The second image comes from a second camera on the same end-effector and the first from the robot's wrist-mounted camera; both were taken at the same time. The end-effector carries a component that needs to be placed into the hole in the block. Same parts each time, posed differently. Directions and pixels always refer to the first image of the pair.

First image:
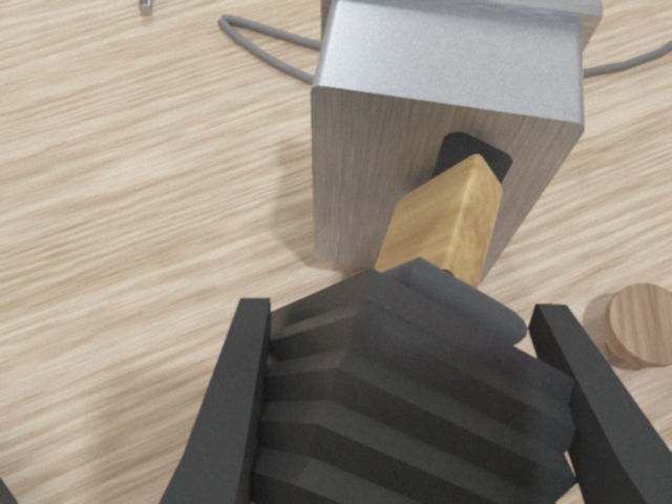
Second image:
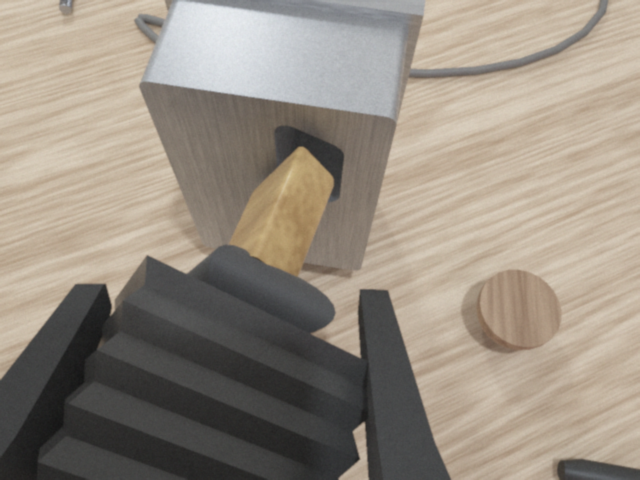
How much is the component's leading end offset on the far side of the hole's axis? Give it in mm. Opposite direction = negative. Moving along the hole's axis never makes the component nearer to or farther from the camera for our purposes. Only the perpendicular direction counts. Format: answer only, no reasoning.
-1.5

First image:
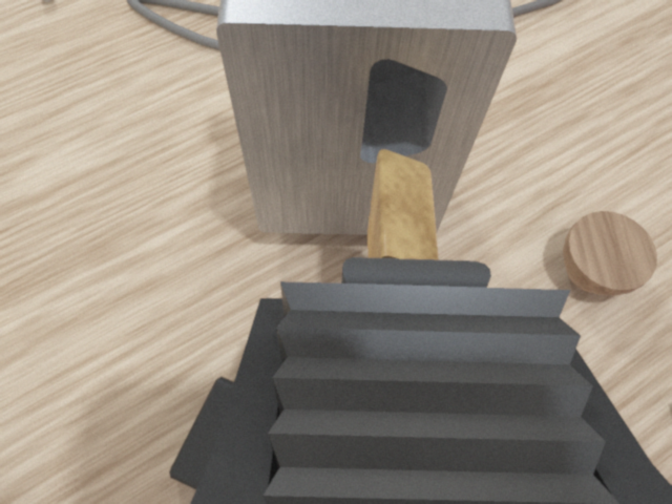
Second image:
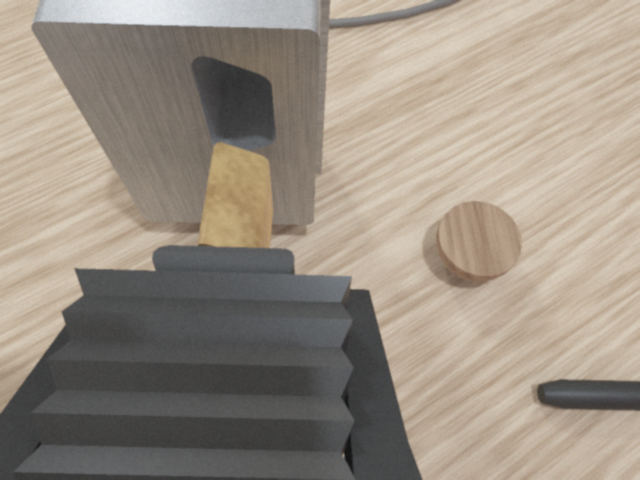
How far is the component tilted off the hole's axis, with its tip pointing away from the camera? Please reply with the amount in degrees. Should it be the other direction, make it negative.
+7.3
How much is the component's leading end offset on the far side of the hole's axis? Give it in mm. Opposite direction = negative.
+18.2

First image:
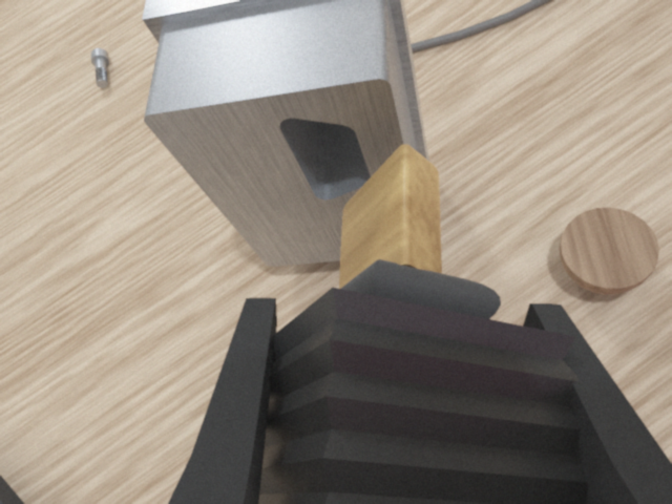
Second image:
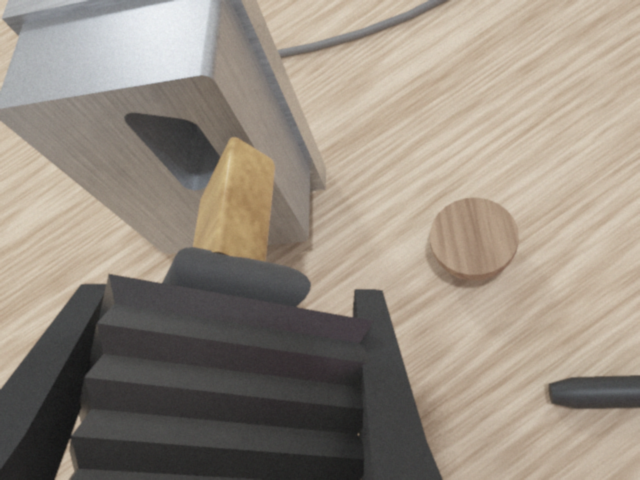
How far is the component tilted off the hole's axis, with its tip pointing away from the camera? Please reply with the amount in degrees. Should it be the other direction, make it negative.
-0.4
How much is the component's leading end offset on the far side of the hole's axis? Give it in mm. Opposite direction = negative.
-2.4

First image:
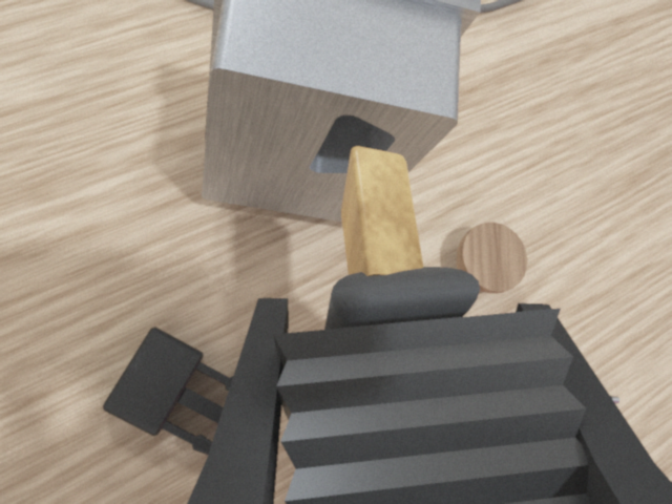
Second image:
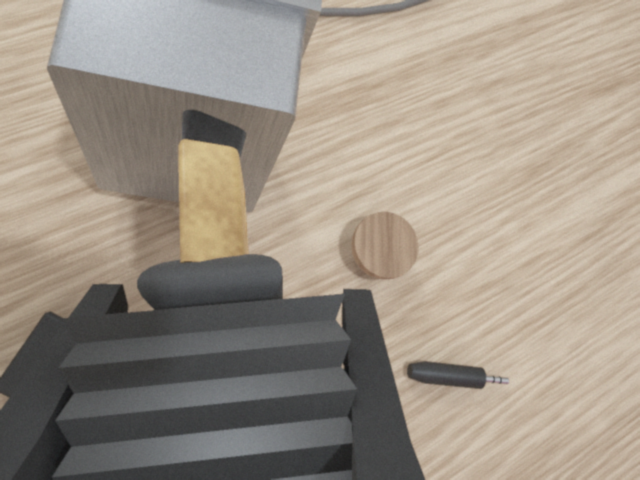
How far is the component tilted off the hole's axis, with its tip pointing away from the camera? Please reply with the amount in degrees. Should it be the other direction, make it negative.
+4.9
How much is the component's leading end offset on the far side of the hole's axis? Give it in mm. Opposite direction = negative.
-14.9

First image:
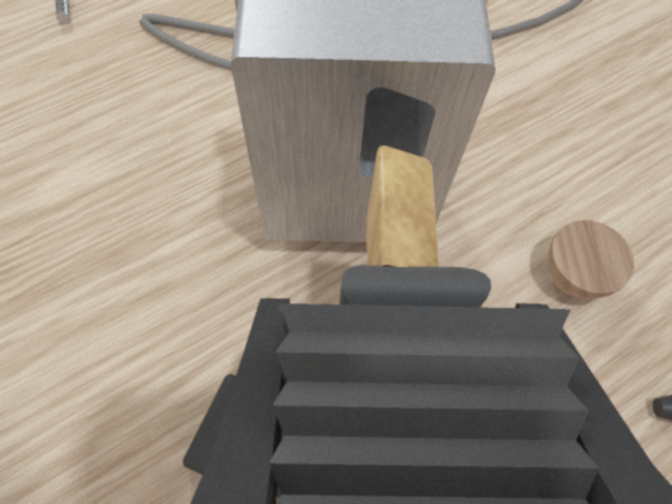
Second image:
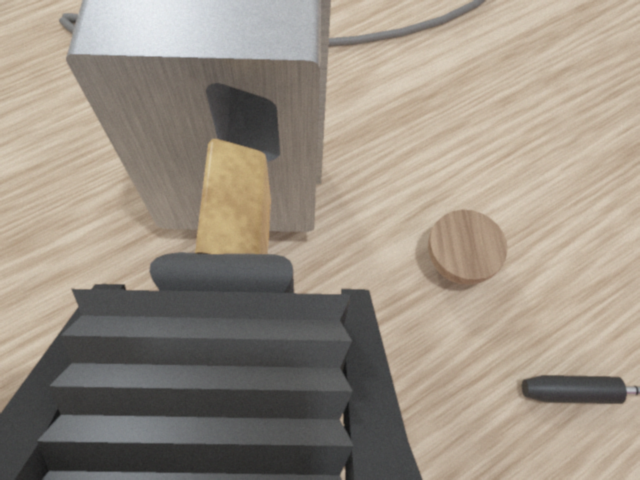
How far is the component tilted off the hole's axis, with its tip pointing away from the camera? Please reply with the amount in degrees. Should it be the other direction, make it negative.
0.0
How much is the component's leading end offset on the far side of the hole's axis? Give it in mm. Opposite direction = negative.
-0.3

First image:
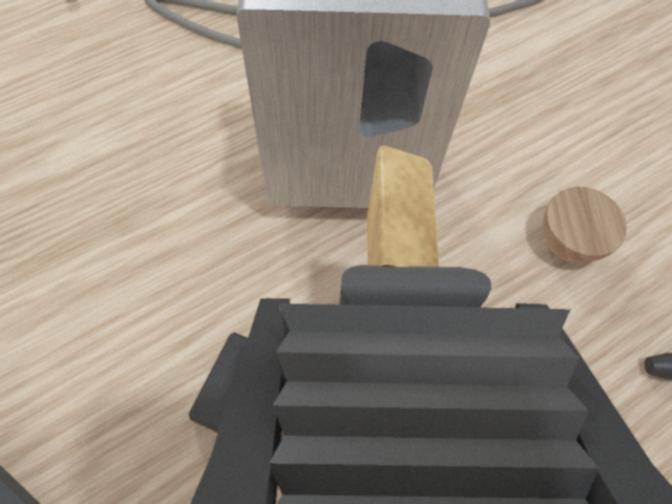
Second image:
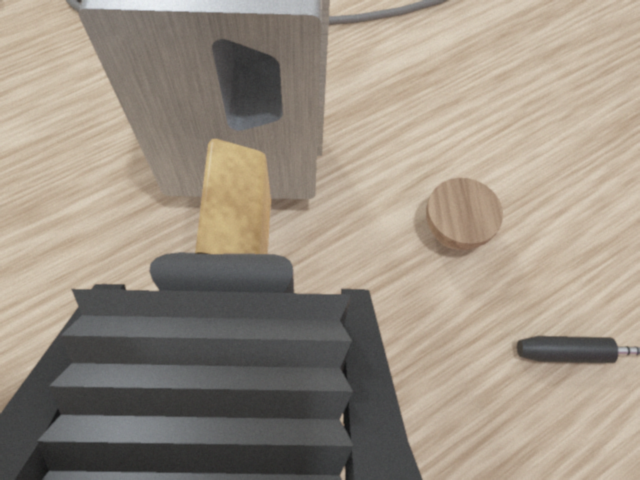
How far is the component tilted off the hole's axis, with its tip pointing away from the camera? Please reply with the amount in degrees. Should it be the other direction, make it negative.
0.0
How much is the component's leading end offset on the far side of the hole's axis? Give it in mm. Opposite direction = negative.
0.0
